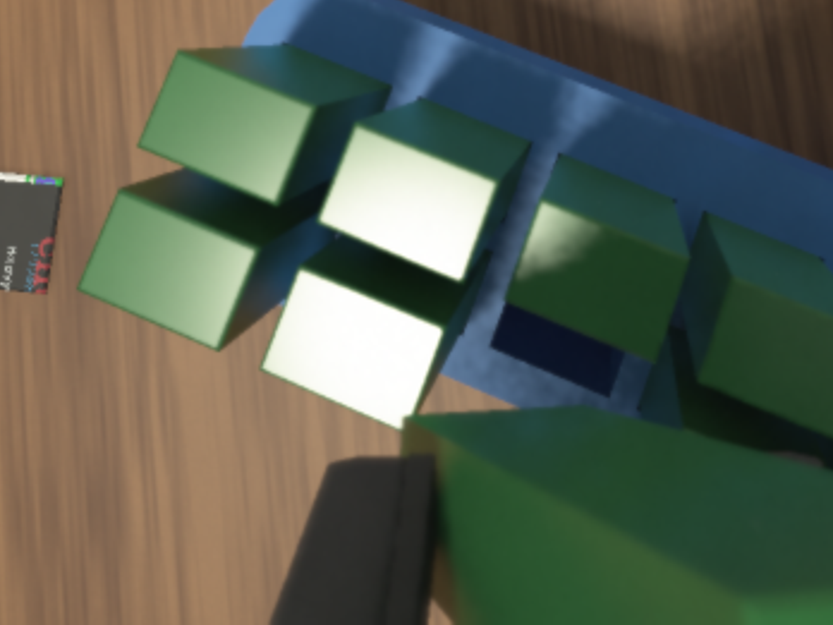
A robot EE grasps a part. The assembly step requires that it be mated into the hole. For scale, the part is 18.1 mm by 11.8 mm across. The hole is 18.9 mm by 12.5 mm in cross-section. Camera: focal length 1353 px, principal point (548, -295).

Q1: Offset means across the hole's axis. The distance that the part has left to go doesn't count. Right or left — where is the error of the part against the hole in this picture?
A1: Left
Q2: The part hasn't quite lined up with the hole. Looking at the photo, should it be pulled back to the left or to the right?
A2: It should be pulled back to the right.
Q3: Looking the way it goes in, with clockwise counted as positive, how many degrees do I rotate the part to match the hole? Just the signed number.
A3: +22
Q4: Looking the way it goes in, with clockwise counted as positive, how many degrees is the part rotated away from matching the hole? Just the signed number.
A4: -22
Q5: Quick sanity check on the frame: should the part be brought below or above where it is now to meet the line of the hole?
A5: Below
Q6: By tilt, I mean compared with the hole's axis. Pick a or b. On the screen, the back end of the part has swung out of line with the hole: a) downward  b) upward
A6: b
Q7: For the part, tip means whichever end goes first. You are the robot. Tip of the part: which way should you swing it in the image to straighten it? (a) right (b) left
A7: a
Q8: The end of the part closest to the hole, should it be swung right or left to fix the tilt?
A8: It should be swung right.
